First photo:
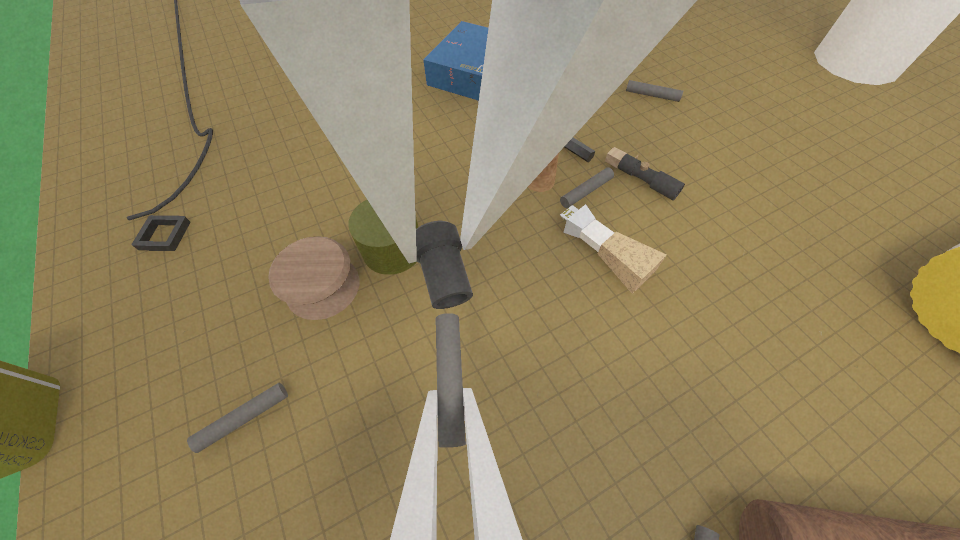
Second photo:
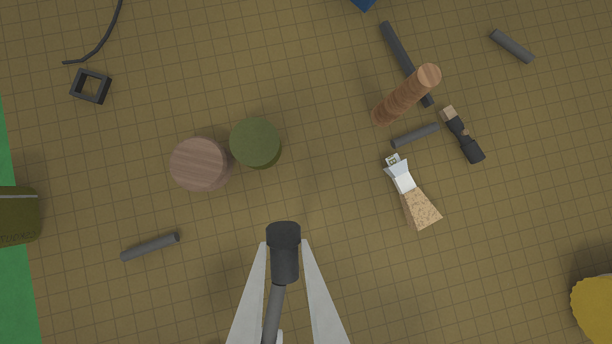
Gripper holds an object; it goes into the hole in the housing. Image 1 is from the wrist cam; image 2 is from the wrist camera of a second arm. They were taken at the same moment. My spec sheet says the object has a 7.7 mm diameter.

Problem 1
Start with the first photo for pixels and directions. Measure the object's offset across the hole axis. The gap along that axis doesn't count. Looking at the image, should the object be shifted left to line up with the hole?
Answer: No
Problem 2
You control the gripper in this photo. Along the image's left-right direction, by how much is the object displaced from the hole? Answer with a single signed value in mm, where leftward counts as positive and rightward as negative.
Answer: +3.3 mm
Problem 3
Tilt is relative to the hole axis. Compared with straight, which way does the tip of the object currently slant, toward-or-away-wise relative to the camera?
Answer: Away from the camera
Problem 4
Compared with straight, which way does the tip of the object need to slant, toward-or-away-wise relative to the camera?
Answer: Toward the camera
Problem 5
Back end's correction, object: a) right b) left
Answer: a
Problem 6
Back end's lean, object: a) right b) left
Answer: b
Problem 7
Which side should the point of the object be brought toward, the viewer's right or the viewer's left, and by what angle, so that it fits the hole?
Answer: The viewer's left, 12.2°
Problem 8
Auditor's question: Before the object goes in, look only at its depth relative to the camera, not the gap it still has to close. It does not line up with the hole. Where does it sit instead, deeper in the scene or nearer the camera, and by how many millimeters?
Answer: Deeper in the scene, 2.6 mm
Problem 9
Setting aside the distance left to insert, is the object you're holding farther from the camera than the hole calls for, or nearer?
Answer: Farther
